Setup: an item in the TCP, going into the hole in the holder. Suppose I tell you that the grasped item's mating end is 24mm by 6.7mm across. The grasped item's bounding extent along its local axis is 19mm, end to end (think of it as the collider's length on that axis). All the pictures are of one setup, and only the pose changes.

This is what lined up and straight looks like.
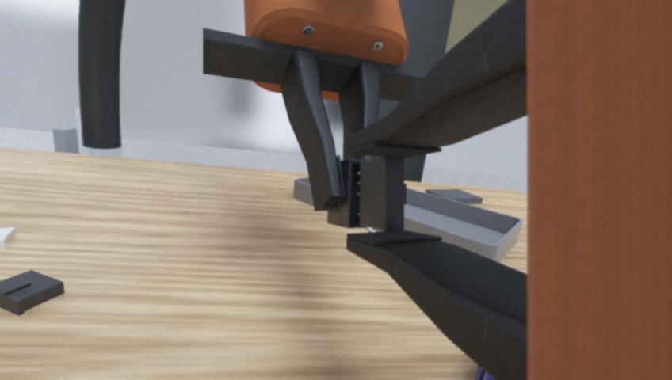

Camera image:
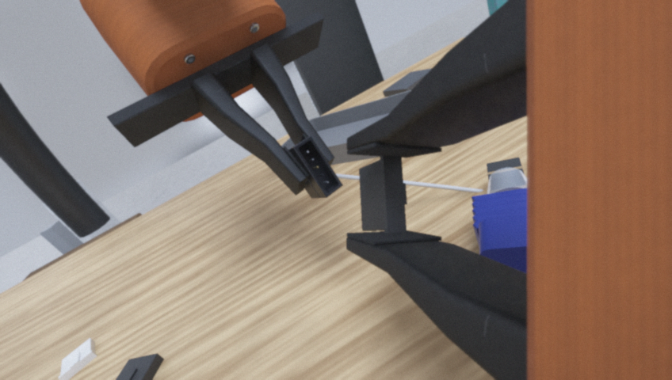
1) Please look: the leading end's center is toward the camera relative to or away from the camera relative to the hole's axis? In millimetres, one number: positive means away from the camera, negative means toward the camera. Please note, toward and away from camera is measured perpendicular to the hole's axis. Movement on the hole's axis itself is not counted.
7.5

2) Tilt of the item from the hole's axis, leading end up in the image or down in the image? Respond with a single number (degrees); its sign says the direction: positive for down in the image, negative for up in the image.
5.7

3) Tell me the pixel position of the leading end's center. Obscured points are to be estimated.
(367, 199)

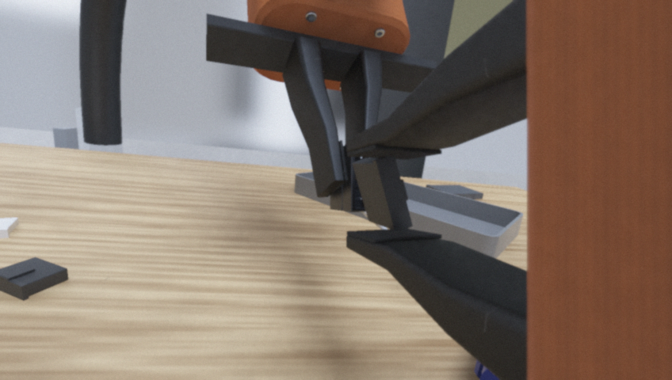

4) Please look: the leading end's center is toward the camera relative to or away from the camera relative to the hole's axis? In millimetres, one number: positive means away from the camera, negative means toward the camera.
-1.6

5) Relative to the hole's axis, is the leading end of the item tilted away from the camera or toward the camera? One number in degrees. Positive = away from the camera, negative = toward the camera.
0.7

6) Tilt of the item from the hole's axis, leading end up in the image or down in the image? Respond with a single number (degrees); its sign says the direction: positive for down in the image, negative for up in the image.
-5.1

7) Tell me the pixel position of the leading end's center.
(367, 190)

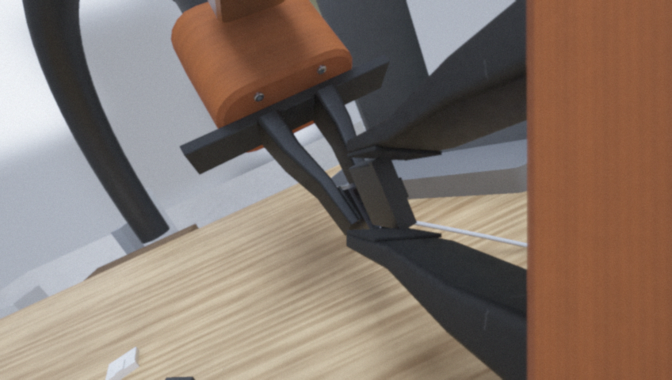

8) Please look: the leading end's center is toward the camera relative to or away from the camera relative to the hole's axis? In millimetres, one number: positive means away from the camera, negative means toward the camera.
-7.6

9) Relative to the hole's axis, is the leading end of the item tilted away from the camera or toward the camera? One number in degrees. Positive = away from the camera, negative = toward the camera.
-7.7

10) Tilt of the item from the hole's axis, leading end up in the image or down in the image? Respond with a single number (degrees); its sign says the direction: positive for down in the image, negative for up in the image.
-5.0

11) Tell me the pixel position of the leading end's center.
(367, 193)

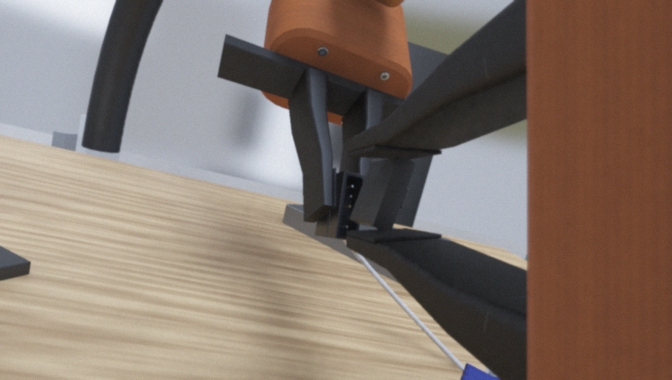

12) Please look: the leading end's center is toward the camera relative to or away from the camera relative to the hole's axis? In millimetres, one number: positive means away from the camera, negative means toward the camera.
2.8

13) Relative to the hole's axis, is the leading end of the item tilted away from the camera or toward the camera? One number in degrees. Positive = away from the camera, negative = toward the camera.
2.2

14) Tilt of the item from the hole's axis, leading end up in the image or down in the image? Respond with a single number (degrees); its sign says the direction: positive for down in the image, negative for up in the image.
-3.7

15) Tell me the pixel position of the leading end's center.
(367, 193)

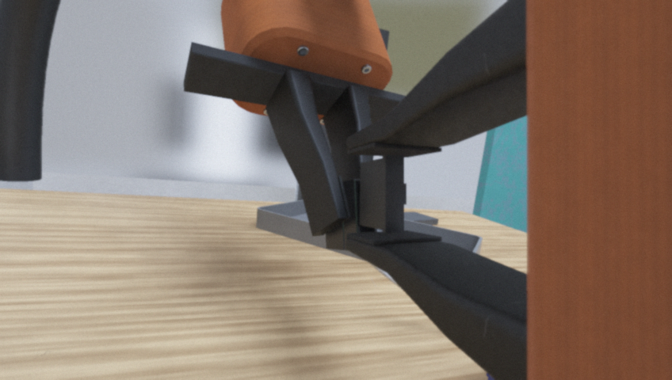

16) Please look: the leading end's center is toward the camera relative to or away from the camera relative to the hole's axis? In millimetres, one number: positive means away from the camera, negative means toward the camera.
0.0

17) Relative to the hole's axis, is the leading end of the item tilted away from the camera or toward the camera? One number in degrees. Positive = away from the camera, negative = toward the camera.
10.5

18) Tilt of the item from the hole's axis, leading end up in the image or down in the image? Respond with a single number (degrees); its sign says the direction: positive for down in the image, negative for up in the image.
-4.8

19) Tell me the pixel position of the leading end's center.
(367, 193)

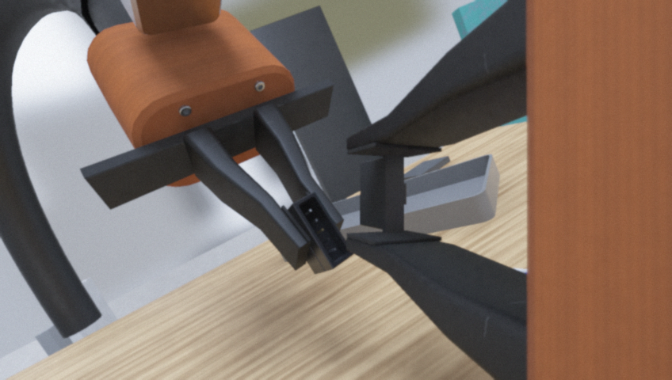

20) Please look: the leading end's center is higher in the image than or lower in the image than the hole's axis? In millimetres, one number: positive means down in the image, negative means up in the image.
-14.1

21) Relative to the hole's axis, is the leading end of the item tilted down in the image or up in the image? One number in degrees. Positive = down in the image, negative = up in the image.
-17.7

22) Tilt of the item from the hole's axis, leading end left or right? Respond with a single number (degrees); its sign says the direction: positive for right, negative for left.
-3.7

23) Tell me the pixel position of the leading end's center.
(367, 193)
